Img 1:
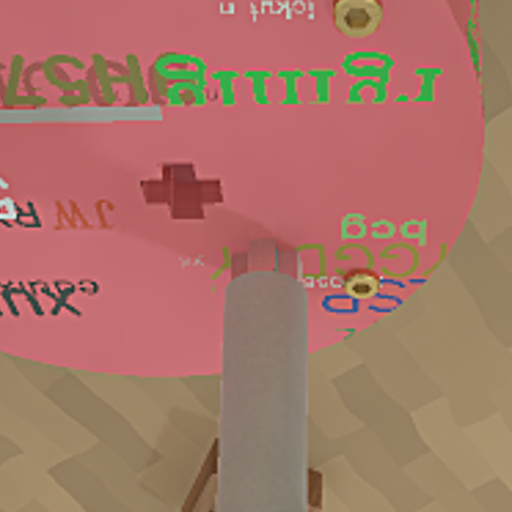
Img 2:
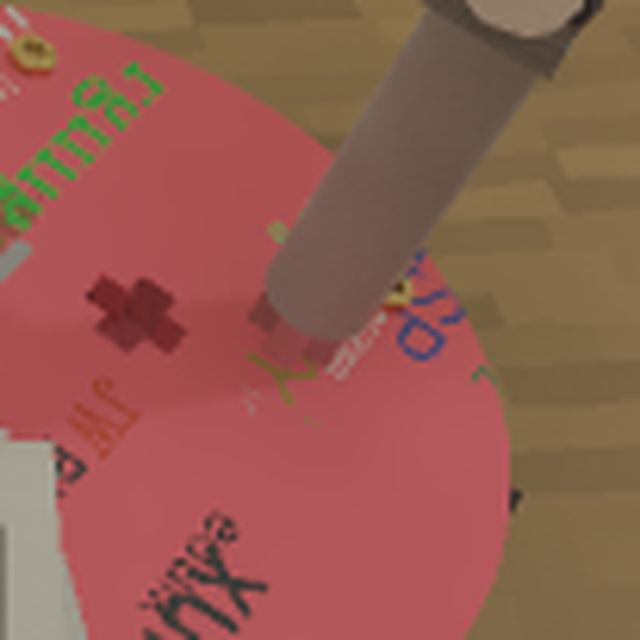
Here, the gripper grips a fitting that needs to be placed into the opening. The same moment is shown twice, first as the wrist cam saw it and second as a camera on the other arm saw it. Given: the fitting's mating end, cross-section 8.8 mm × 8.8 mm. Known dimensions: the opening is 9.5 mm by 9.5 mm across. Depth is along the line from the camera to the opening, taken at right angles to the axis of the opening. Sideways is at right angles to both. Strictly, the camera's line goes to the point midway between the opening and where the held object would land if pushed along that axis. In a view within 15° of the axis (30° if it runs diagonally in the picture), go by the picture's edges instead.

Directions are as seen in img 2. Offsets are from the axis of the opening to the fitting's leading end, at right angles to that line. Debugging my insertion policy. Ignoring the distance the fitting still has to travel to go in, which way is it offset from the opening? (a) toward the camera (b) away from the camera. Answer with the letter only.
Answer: b
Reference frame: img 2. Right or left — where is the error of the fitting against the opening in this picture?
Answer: Right
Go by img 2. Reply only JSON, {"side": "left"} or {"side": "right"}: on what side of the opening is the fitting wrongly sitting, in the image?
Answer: {"side": "right"}
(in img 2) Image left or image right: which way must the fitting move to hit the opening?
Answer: Image left
